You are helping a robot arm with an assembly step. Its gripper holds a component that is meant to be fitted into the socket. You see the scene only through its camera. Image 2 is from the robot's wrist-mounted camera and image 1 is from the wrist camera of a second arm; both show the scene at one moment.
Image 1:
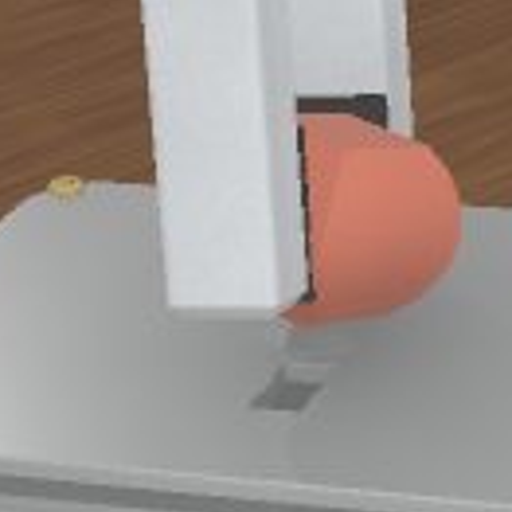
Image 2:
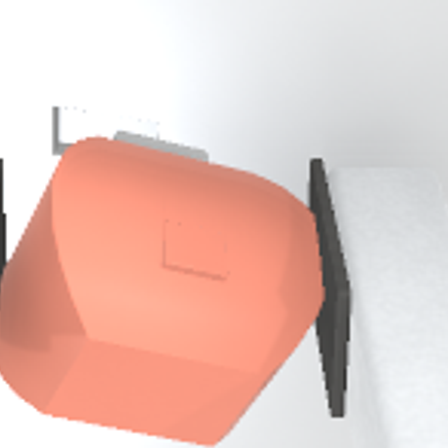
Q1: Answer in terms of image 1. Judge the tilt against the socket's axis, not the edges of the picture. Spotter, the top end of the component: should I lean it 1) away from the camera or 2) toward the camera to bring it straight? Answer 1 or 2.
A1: 2
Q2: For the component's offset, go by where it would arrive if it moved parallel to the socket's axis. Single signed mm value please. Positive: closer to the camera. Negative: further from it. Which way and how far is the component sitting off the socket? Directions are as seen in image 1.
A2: -7.1
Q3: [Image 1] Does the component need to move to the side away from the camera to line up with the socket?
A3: No
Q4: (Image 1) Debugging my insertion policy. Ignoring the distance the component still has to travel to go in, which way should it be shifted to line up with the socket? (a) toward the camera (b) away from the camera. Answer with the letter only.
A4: a
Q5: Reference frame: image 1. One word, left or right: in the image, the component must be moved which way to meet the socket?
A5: left
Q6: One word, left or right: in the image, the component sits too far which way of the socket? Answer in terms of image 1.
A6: right
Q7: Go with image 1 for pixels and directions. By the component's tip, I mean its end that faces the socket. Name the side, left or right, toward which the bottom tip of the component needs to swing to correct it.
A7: right
